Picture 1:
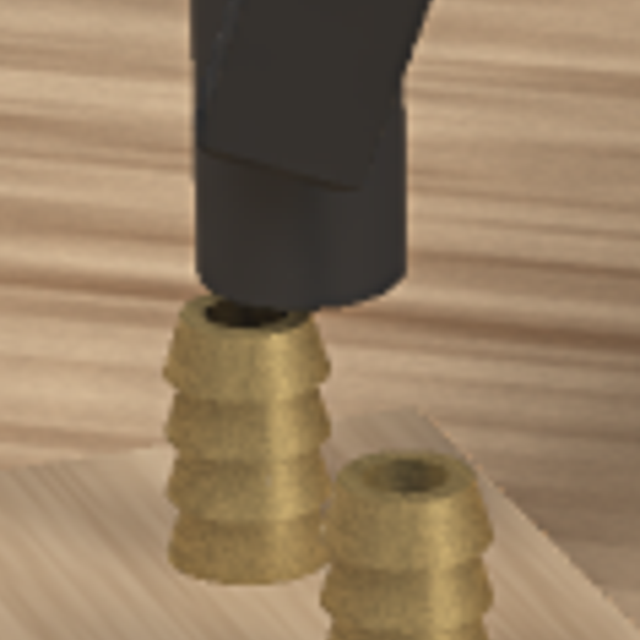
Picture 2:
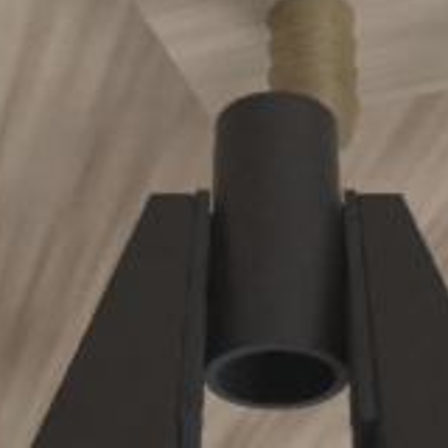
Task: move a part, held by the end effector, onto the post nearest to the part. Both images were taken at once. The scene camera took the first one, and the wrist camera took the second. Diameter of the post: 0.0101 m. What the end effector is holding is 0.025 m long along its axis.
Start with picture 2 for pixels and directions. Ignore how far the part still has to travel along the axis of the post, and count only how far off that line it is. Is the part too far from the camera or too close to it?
Too close to the camera, by 3 mm.
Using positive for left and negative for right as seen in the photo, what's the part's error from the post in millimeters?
+4 mm
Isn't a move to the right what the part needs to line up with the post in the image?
Yes
